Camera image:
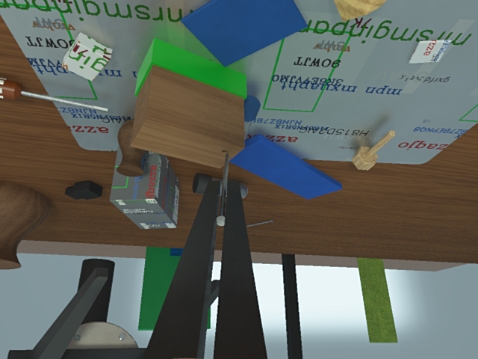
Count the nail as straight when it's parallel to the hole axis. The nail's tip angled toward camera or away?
away
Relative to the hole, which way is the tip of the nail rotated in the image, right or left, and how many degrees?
Right, 2 degrees
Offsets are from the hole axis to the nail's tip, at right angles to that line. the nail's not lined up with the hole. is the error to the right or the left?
to the right
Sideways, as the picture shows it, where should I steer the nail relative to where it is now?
Further left
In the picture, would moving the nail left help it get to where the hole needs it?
Yes
